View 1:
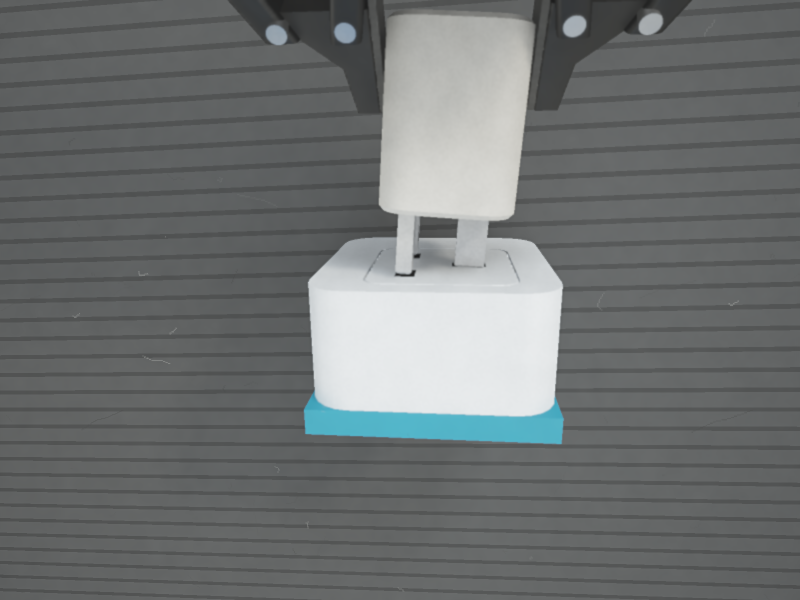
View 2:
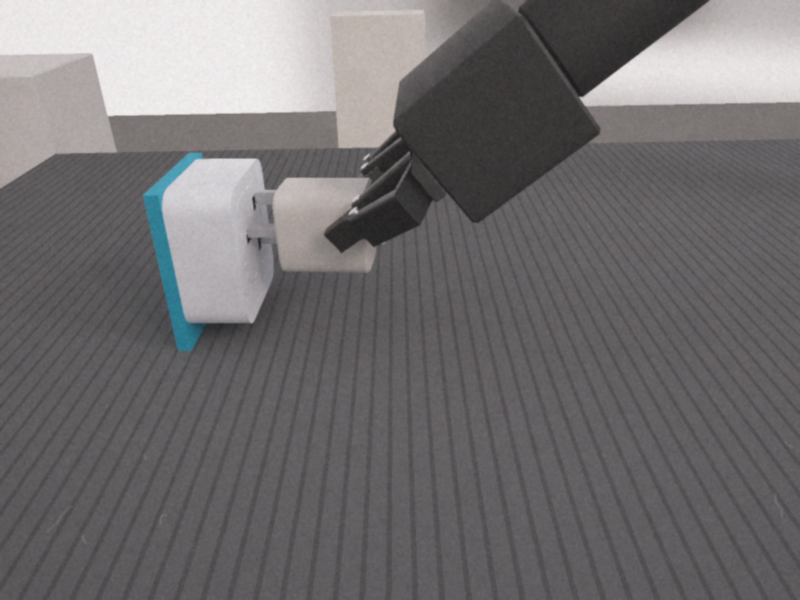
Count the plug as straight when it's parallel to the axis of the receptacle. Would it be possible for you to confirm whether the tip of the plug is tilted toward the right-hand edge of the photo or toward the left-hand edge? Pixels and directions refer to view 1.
It is tilted toward the left-hand edge.
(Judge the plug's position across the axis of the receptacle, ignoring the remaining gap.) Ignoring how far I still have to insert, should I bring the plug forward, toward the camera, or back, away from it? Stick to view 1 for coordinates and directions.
I should bring it back.
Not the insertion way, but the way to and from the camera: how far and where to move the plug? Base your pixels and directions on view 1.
3 mm farther from the camera
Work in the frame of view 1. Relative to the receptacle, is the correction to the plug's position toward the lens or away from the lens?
Away from the lens
